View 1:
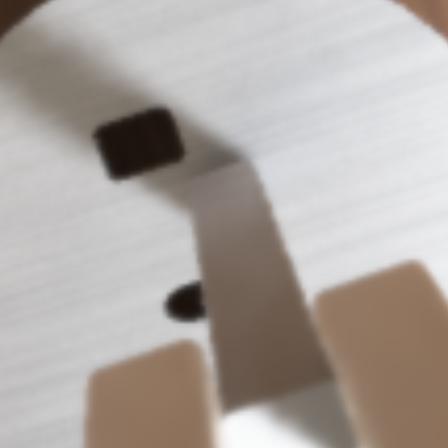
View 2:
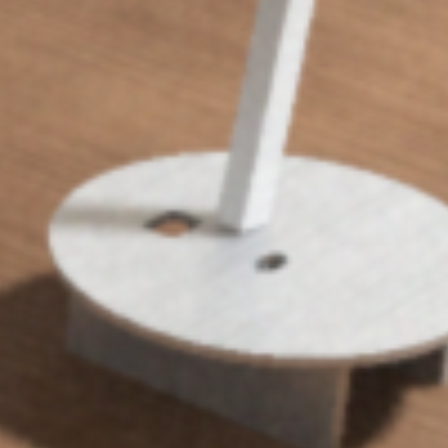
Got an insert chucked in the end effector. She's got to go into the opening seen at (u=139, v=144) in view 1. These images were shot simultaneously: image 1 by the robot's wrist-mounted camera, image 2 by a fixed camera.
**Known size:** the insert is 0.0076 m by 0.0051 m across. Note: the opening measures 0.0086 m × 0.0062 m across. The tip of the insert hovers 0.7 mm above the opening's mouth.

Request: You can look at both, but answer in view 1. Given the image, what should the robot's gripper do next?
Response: Tilt the insert's rear end 8 degrees to the left and 3 degrees toward the bottom of the picture, pivoting on its leading end. Shift the insert 9 mm to the left and 5 mm toward the top of the picture. Then guide it straight in.
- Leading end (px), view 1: [226, 192]
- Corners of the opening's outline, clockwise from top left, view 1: [89, 129], [168, 102], [188, 159], [110, 185]
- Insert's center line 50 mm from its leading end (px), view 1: [257, 308]
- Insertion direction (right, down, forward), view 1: [0.12, -0.26, 0.96]
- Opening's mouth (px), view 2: [172, 224]
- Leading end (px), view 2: [241, 220]
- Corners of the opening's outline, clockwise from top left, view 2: [139, 226], [172, 208], [206, 221], [172, 239]
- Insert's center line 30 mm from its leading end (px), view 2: [281, 26]
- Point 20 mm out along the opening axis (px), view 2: [186, 100]
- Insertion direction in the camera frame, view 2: [-0.05, 0.83, 0.56]
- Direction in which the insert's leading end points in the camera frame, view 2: [-0.14, 0.88, 0.45]
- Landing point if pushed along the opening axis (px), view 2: [240, 225]
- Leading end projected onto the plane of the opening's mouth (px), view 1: [227, 191]
